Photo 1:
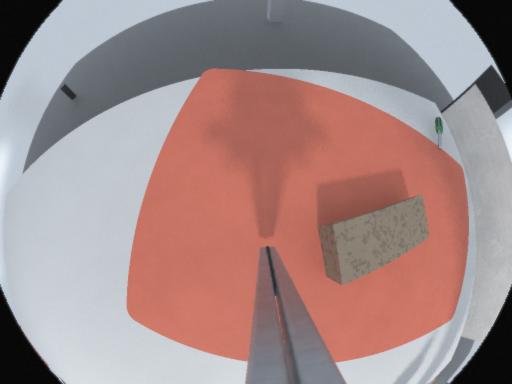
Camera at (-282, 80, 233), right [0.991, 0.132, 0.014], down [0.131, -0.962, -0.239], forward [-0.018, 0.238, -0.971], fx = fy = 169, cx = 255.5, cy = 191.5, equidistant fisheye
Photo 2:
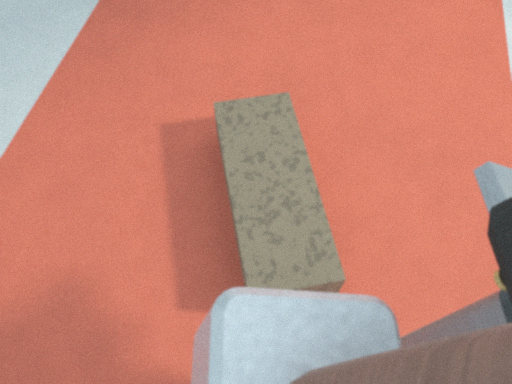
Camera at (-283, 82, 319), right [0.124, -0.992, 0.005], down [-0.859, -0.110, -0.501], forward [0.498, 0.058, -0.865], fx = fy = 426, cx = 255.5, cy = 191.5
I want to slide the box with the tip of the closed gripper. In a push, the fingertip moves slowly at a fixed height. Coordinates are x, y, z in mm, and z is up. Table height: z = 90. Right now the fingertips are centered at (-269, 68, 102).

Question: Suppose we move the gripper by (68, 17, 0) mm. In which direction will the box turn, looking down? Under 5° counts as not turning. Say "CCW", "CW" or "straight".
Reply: straight
